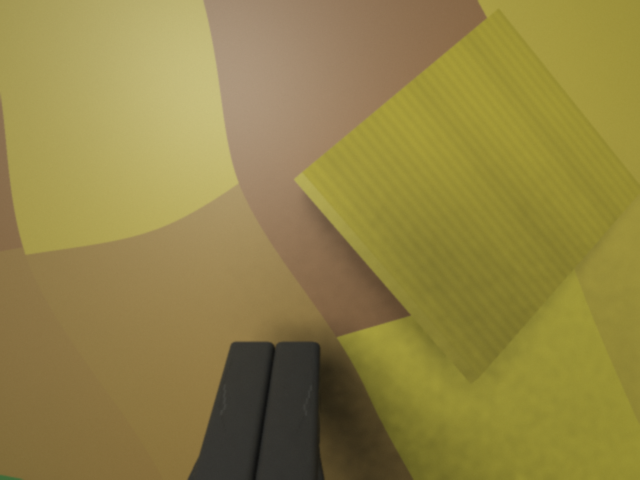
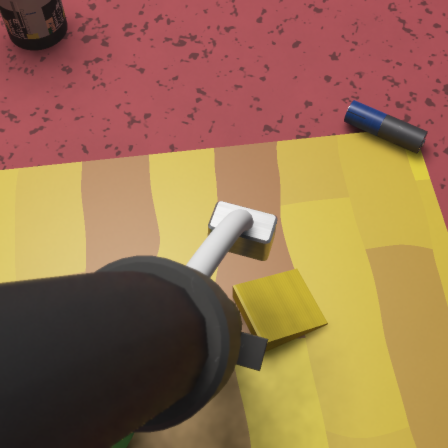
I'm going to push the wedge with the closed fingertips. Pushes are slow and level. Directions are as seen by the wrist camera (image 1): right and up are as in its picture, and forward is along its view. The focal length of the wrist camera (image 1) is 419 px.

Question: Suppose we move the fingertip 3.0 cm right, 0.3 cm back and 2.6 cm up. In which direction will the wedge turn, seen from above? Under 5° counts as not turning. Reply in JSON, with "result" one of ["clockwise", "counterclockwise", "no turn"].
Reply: {"result": "no turn"}
